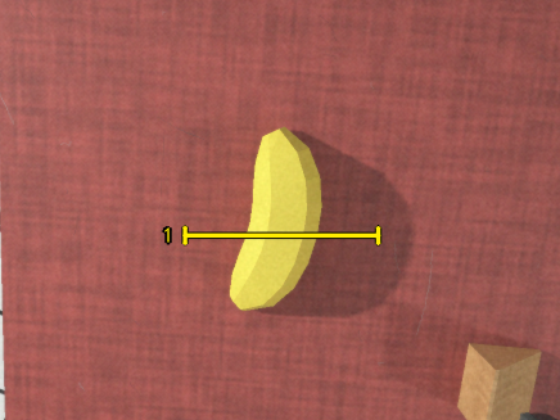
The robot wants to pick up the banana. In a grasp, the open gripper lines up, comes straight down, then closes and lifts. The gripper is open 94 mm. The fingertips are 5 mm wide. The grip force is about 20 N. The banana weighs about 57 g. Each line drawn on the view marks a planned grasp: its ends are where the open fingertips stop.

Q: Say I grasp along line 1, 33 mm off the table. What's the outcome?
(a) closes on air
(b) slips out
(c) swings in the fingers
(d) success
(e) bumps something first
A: a
